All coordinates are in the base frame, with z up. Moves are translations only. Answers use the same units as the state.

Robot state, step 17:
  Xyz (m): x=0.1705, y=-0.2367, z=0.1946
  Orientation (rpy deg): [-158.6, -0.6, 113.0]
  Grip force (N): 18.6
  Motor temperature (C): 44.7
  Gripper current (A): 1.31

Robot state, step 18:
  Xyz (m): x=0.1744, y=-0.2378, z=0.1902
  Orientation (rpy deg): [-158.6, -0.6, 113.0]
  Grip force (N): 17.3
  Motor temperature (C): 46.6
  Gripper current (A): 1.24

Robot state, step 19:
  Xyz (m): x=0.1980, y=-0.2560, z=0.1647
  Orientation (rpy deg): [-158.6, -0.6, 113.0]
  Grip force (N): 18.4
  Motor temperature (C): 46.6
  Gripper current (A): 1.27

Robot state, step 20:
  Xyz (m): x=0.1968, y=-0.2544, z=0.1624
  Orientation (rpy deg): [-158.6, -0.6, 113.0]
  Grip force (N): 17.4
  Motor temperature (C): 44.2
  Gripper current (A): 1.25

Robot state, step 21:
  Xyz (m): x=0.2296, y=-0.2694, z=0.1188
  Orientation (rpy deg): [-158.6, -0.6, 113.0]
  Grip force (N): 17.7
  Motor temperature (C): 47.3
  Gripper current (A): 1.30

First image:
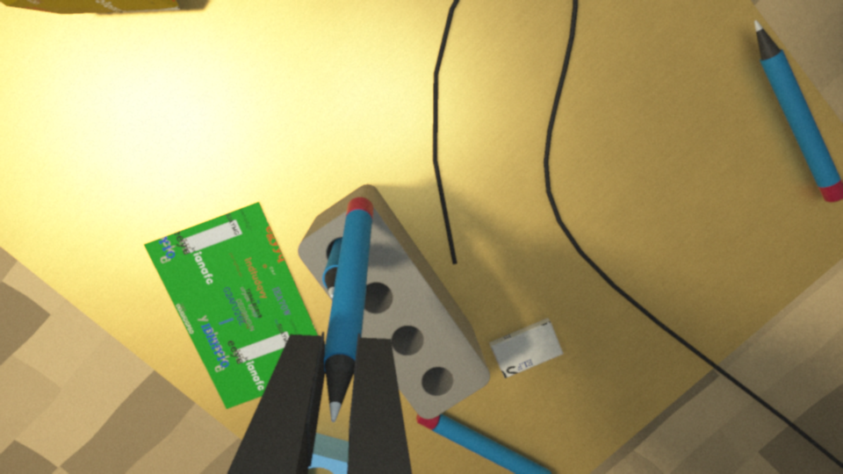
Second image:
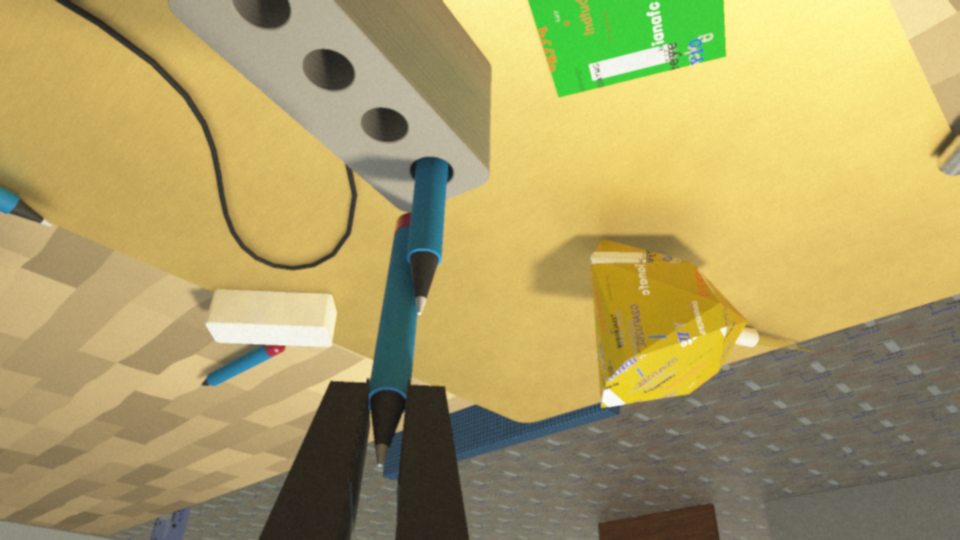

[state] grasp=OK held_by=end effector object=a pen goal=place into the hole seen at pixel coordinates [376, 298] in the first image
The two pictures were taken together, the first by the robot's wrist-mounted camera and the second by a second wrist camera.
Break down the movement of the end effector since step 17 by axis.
x=0.0591, y=-0.0327, z=-0.0758
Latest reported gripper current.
1.30 A
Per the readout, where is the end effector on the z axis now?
0.1188
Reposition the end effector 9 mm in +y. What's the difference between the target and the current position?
x=0.0000, y=0.0090, z=0.0000
